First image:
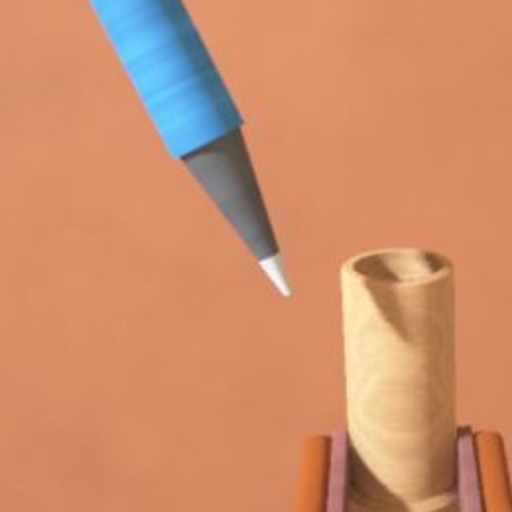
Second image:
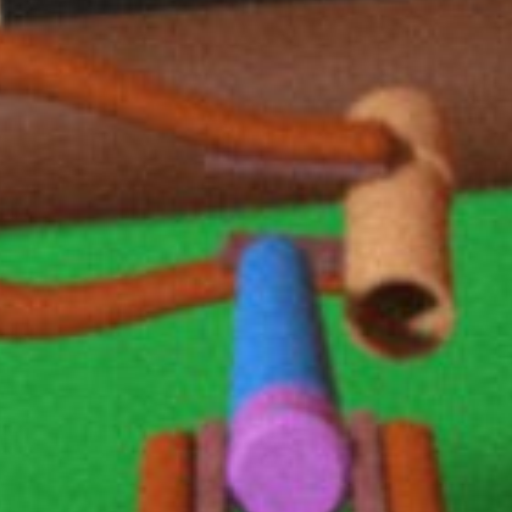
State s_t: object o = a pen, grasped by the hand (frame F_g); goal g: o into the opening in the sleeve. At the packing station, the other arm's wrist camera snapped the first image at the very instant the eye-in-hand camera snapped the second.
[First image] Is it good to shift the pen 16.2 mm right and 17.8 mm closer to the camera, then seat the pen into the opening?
No. That move goes the wrong way. Tilt the pen's back end 24° right and 7° closer to the camera, pivoting on its leading end. Move the pen 16.2 mm right and 17.8 mm farther from the camera. Then slide it straight in.
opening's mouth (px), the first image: [397, 264]
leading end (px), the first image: [288, 293]
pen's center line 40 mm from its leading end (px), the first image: [151, 30]
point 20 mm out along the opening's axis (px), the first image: [393, 140]
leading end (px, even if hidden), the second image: [274, 249]
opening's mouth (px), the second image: [399, 317]
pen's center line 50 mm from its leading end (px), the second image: [278, 305]
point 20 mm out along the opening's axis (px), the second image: [400, 394]
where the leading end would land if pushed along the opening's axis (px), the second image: [275, 240]
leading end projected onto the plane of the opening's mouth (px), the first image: [289, 310]
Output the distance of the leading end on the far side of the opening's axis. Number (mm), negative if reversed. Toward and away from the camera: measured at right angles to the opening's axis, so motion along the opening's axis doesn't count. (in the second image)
-13.5
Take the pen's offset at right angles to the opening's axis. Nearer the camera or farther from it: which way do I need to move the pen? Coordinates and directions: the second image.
Farther from it.
